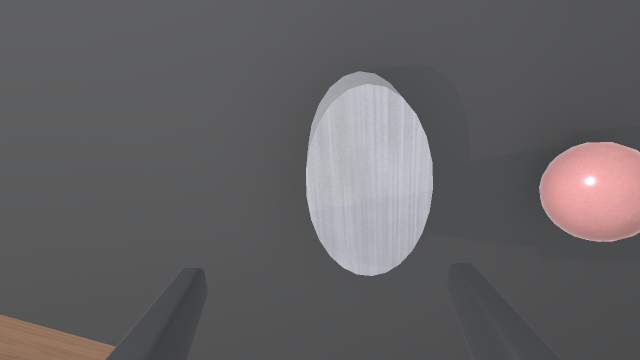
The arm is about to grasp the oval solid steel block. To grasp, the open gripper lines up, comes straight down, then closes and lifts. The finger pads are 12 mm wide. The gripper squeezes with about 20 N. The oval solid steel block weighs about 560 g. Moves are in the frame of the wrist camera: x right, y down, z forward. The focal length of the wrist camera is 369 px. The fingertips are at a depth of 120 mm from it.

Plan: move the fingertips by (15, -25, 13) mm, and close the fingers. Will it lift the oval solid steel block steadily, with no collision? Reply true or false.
false

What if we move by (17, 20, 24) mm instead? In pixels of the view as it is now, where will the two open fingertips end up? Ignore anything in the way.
(269, 313) and (470, 310)

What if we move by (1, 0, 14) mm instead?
(219, 269) and (436, 265)

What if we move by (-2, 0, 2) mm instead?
(200, 278) and (438, 274)

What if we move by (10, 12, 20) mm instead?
(247, 298) and (455, 294)

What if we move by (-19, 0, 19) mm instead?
(171, 266) and (379, 262)

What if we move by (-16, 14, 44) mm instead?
(199, 284) and (376, 281)
